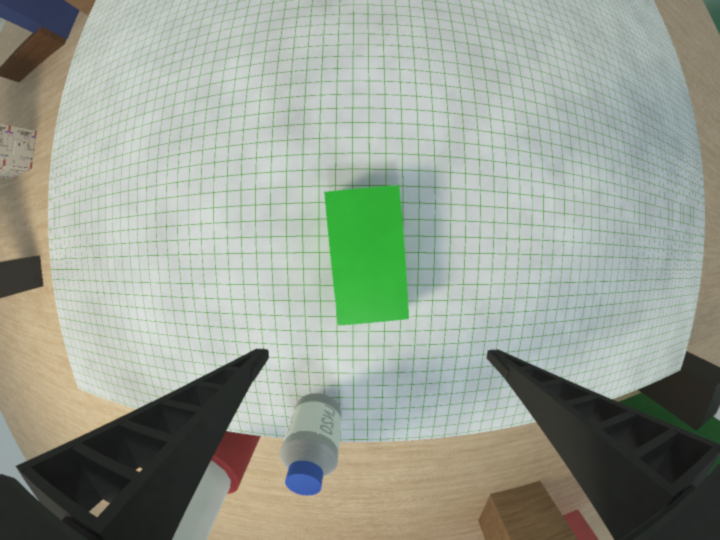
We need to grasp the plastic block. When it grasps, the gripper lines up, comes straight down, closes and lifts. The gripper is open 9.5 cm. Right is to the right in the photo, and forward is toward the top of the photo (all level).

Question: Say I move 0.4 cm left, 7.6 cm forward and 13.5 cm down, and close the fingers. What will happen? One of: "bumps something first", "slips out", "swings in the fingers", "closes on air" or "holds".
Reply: holds

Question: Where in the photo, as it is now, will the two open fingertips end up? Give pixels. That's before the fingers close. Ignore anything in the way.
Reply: [308, 199] and [420, 201]

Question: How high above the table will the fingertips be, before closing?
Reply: 0.2 cm

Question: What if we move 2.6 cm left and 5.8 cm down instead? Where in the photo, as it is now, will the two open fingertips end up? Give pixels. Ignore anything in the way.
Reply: [257, 313] and [409, 317]

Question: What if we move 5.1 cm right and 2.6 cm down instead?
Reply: [385, 333] and [545, 327]

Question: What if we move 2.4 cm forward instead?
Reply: [264, 299] and [493, 302]

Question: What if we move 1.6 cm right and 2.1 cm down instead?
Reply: [313, 337] and [498, 335]
